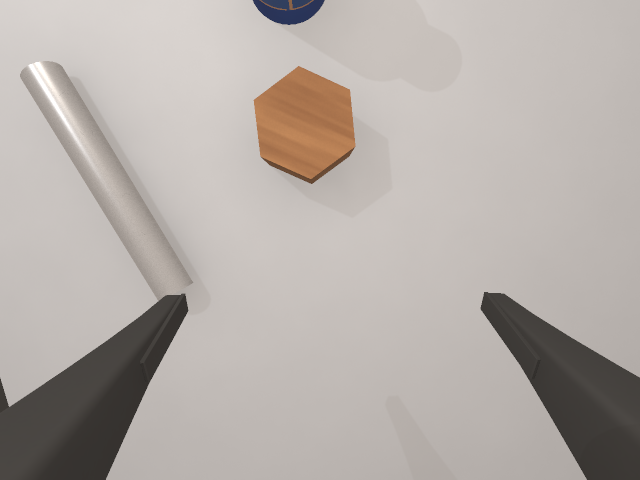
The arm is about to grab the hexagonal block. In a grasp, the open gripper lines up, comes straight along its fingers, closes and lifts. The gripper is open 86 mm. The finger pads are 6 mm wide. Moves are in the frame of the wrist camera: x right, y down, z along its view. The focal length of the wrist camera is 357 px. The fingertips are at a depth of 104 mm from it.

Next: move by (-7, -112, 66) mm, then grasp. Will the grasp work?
No

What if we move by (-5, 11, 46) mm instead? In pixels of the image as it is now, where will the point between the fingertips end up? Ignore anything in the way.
(319, 308)

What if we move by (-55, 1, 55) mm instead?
(206, 282)

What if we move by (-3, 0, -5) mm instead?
(326, 304)

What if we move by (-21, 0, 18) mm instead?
(273, 291)

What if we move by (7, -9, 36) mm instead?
(349, 262)

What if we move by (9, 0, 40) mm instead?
(354, 284)

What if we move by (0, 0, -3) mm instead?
(335, 302)
